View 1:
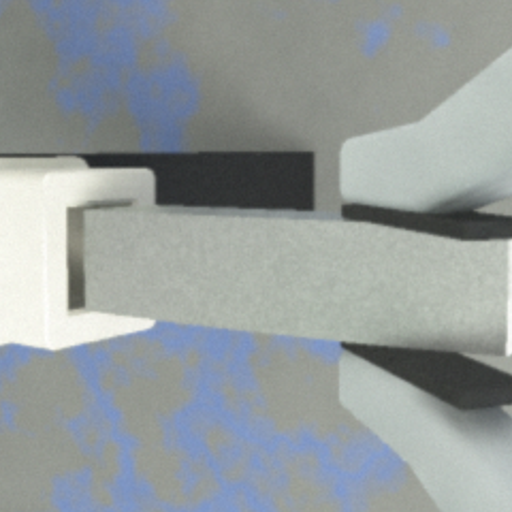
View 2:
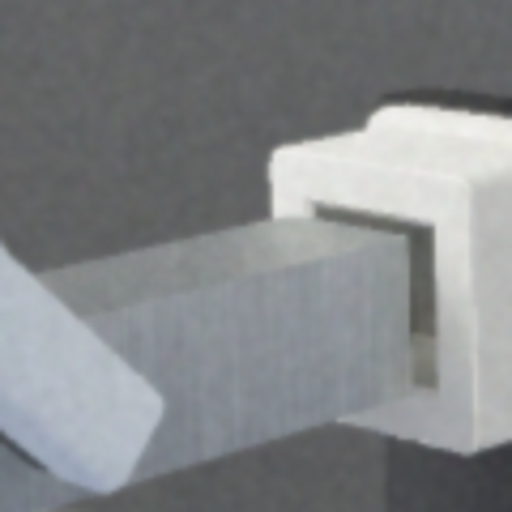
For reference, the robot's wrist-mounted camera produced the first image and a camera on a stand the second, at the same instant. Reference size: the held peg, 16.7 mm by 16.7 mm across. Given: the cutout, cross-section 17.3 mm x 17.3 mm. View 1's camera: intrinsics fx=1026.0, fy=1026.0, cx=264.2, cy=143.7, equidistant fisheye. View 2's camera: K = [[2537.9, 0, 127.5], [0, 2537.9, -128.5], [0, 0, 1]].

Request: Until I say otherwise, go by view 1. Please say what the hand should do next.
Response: It's lined up and straight, so push it straight in.
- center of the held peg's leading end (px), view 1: [112, 256]
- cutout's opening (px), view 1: [104, 255]
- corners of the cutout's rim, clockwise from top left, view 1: [69, 207], [135, 202], [136, 299], [71, 311]
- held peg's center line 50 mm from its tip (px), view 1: [379, 275]
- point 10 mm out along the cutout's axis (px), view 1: [149, 259]
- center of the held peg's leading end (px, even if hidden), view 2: [357, 301]
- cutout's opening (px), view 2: [369, 297]
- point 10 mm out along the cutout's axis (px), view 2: [303, 315]
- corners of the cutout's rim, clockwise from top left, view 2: [308, 206], [428, 228], [432, 392], [312, 362]
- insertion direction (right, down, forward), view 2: [0.74, -0.07, 0.67]
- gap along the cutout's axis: 1.9 mm
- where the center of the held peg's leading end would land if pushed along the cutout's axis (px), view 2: [369, 298]
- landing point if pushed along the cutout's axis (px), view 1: [104, 255]

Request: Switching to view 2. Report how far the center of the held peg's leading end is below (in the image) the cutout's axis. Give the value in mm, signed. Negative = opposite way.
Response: 0.1
